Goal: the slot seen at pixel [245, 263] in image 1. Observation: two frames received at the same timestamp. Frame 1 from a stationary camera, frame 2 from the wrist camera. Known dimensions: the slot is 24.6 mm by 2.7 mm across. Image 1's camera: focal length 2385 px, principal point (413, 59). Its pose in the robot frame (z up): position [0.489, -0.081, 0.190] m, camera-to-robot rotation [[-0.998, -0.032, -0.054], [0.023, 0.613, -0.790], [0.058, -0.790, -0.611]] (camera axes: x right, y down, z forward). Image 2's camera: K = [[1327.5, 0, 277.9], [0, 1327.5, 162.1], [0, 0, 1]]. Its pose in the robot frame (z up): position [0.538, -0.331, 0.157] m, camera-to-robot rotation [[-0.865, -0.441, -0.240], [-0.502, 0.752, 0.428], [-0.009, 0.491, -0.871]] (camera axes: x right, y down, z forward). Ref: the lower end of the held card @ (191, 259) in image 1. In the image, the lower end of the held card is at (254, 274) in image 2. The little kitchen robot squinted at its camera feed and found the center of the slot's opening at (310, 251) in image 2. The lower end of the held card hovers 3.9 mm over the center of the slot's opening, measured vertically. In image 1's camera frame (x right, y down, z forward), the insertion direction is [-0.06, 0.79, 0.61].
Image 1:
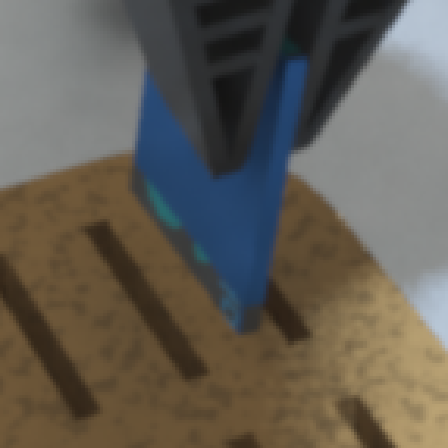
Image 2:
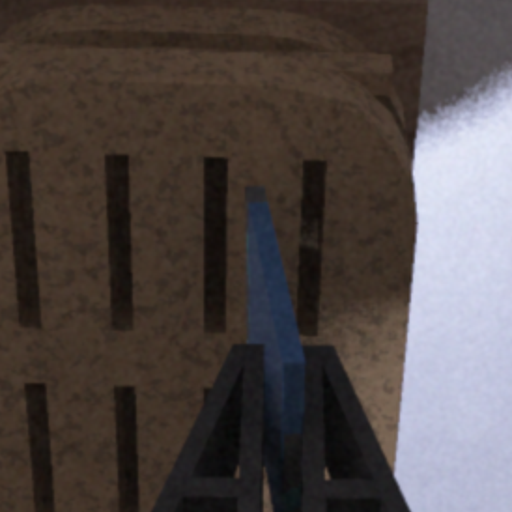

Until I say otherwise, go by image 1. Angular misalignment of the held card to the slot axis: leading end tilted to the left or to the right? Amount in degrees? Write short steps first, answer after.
Leading end at (191, 259)
10 mm back along its center line: (204, 179)
If it were straight, that would be at (191, 182)
The difference has a component of 12.5 px to the right
At about 10.45 px/mm, that's 12.5 / 10.45 = 1.2 mm
Its rear end leans asin(1.2 / 10) = 7° that way, so its leading end points to the left
So: 7° left
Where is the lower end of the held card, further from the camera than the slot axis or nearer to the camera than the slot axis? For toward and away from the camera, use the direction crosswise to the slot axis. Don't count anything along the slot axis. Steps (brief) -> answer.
Image 1: leading end at (191, 259), slot at (245, 263)
Image 2: leading end at (254, 274), slot at (310, 251)
Let g be the gap along the axis, d the offset away from image 1's camera, and s the offset to the right in image 1
s ≈ -5.4 mm
In image 1 it looks 0.4 mm out along the axis: 0.73 g + 0.68 d + 0.01 s = 0.4
In image 2 it looks 2.6 mm out along the axis: 0.55 g - 0.72 d + 0.42 s = 2.6
Solving: g = 4.0 mm, d = -3.7 mm
So: nearer
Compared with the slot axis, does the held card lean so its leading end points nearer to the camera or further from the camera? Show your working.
Leading end at (191, 259)
10 mm back along its center line: (204, 179)
If it were straight, that would be at (191, 182)
The difference has a component of 4.3 px further from the camera
At about 6.8 px/mm, that's 4.3 / 6.8 = 0.6 mm
Its rear end leans asin(0.6 / 10) = 3° that way, so its leading end points nearer to the camera
So: nearer
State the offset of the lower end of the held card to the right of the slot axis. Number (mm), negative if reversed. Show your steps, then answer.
Leading end at (191, 259), slot at (245, 263)
Gap along the axis ≈ 3.9 mm
Pushed straight in, it lands at (191, 288)
Its miss has a component of 54.1 px to the left
Scale that way ≈ 10.01 px/mm
Offset = 54.1 / 10.01 = 5.4 mm
So: -5.4
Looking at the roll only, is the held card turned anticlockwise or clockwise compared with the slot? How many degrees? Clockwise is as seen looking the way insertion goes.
1° anticlockwise
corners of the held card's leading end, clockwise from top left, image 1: (128, 190), (147, 186), (258, 333), (239, 338)
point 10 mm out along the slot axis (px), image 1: (247, 188)
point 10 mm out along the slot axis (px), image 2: (311, 300)
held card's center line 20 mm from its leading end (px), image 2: (276, 384)
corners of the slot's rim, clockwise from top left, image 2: (303, 159), (327, 160), (317, 336), (295, 335)
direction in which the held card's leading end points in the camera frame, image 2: [-0.13, -0.49, 0.86]
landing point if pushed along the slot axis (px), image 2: (255, 256)
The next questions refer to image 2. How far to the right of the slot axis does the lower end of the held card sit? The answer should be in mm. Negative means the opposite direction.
-6.5
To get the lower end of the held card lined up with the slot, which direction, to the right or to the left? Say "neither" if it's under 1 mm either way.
right
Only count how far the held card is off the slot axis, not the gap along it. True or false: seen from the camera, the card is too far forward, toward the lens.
False
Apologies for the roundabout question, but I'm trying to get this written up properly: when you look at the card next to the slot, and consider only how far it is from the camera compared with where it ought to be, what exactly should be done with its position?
Move it closer to the camera
